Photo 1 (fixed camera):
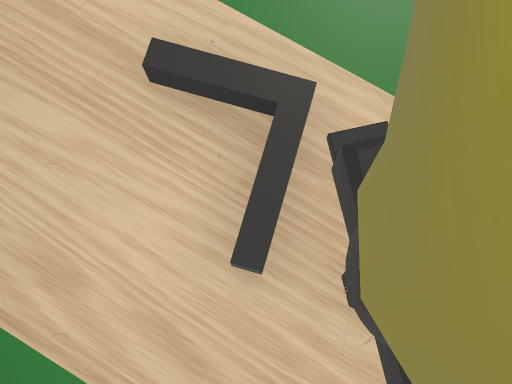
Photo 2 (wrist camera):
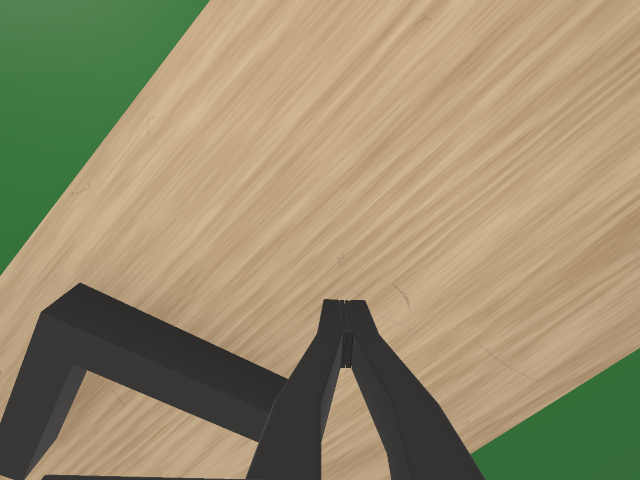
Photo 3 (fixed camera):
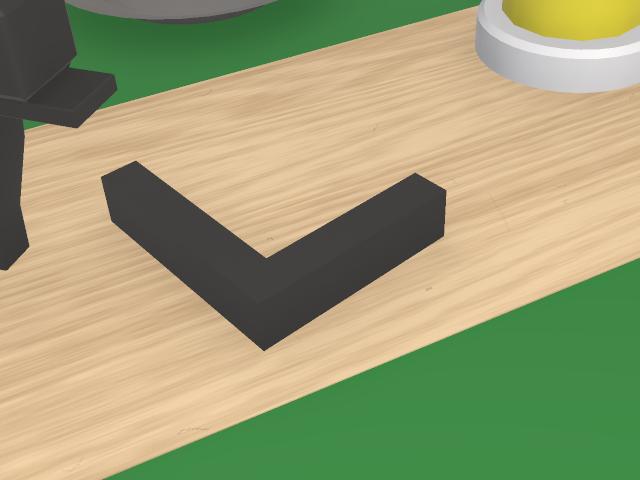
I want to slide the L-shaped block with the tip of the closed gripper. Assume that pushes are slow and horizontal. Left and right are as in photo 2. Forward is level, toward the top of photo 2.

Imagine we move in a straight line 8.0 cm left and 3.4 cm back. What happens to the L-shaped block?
It slides, and turns clockwise by about 15° (seen from above).

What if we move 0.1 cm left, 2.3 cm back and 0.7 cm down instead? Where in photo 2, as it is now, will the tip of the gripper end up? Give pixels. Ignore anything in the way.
(338, 357)
